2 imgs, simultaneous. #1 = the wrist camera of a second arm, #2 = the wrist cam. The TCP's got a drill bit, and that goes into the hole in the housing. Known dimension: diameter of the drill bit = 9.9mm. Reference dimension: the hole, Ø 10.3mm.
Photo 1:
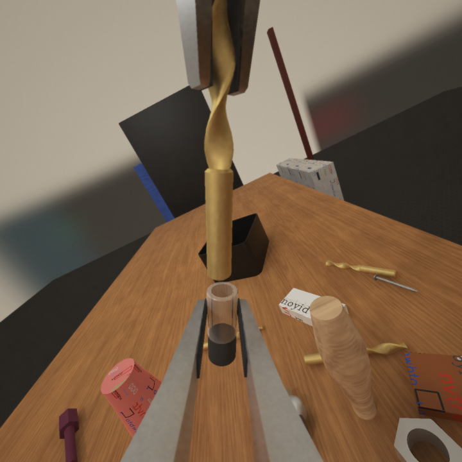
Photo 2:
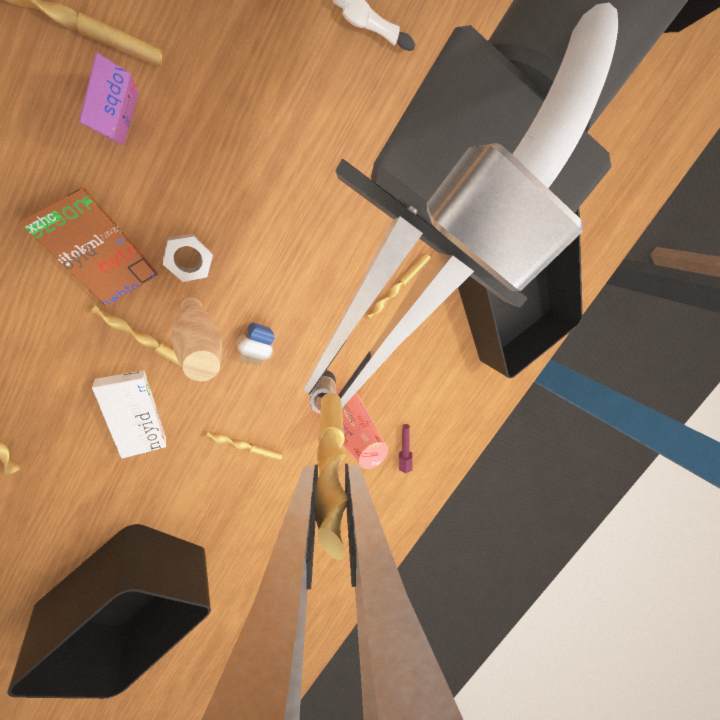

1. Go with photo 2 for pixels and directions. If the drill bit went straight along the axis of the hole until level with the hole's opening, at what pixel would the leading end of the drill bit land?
(331, 393)

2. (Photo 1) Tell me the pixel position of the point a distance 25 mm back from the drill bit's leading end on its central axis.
(219, 217)

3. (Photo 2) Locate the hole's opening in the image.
(323, 401)

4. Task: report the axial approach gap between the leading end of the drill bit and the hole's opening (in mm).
12

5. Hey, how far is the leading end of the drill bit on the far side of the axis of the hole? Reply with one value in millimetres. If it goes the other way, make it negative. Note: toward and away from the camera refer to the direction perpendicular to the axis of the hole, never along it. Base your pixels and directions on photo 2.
-5

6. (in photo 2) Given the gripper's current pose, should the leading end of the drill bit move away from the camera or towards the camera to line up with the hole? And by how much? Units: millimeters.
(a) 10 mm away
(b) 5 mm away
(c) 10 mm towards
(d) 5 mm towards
b

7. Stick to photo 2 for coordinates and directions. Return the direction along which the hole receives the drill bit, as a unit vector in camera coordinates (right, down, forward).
[-0.08, -0.23, 0.97]

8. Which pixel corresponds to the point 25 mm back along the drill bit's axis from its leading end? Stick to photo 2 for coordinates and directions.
(331, 421)

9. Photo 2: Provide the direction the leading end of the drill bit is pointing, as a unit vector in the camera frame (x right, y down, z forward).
[-0.08, -0.22, 0.97]

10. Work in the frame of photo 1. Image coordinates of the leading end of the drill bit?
(219, 275)

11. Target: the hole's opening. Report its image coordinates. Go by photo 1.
(222, 290)

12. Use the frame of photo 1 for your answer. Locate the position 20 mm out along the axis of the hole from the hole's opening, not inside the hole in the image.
(222, 251)

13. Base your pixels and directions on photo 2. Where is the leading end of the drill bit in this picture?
(331, 401)

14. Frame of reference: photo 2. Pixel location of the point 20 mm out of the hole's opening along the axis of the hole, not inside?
(322, 416)

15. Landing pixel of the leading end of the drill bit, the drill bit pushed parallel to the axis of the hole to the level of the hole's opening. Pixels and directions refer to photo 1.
(219, 298)
